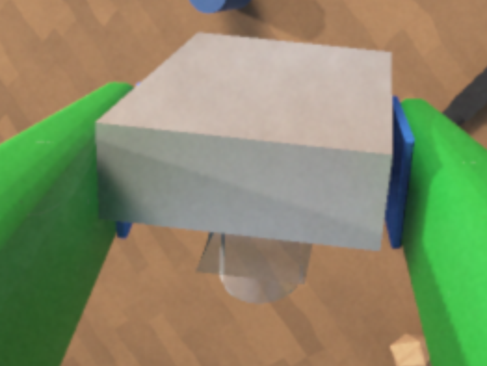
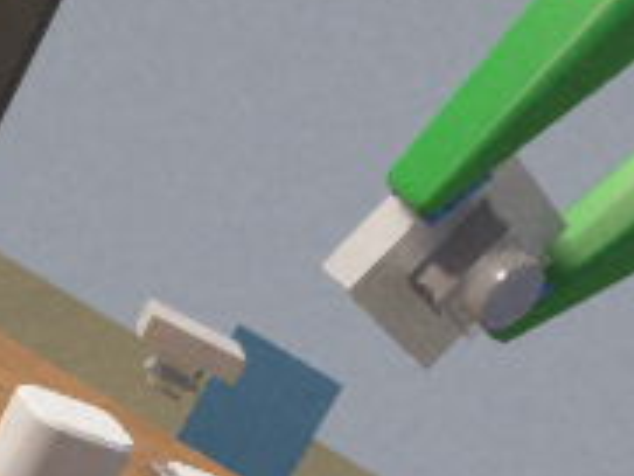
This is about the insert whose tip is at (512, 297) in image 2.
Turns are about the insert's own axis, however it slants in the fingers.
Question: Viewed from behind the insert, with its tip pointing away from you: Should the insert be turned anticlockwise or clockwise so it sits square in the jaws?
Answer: anticlockwise

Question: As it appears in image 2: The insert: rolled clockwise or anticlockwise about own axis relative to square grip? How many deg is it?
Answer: anticlockwise, 7.3°

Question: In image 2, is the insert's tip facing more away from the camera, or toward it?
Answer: toward
